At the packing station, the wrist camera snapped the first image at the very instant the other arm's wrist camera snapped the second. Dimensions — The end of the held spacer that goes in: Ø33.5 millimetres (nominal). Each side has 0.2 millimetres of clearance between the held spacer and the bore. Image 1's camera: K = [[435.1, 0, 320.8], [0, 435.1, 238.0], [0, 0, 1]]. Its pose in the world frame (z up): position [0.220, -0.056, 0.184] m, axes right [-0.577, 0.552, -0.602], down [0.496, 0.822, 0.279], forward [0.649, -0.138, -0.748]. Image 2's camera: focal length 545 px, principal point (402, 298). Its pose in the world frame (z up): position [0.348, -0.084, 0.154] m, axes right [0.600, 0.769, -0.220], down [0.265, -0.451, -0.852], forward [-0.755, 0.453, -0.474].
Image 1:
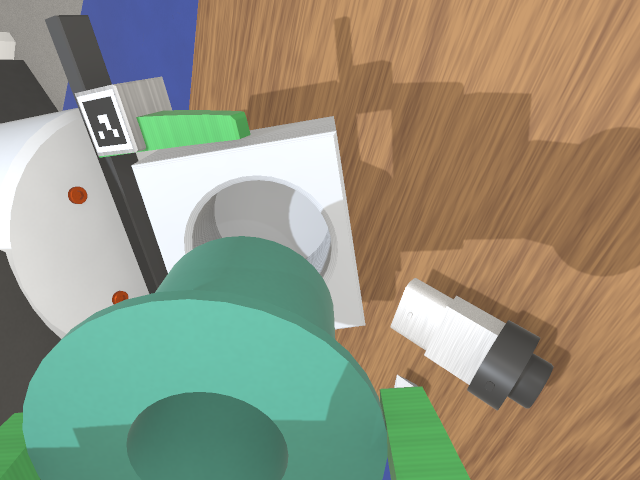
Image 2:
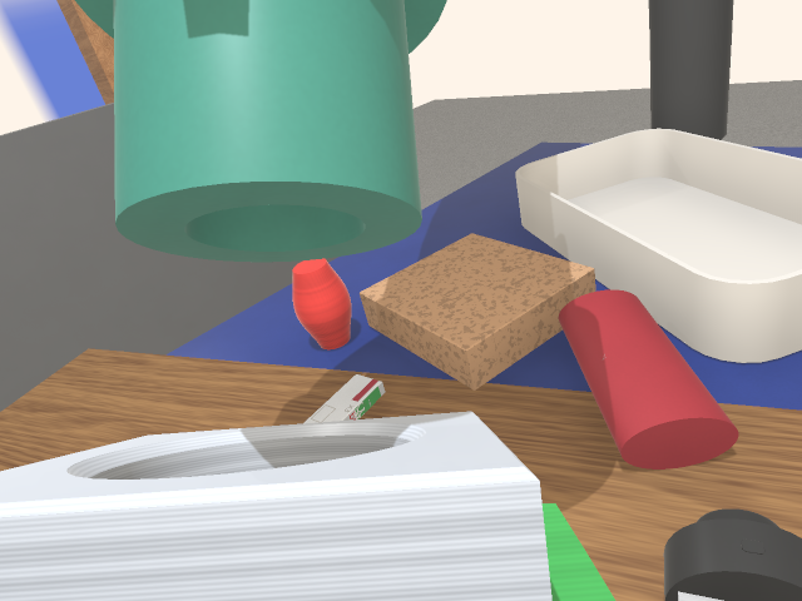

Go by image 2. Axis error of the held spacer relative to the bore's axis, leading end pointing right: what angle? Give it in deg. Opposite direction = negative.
0
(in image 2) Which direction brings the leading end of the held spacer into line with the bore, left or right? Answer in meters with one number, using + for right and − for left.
-0.0029
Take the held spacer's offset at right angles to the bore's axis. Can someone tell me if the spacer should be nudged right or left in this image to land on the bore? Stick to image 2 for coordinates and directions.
It should be nudged left.
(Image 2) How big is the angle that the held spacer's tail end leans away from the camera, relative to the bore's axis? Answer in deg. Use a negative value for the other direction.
0
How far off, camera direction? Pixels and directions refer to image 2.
1.1 mm too close to the camera.
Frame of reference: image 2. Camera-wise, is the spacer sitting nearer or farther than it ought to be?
nearer
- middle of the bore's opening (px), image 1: (261, 250)
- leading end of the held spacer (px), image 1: (247, 316)
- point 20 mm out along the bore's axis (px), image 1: (247, 292)
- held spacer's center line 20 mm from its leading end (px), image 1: (226, 389)
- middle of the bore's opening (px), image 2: (261, 443)
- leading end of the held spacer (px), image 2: (278, 231)
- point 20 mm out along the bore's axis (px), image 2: (253, 267)
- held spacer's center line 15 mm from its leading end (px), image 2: (272, 110)
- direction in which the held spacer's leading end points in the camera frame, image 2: [0.08, 0.99, -0.13]
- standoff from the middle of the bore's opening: 0.0239 m
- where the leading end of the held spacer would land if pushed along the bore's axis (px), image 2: (288, 441)
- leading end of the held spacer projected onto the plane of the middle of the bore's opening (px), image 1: (263, 262)
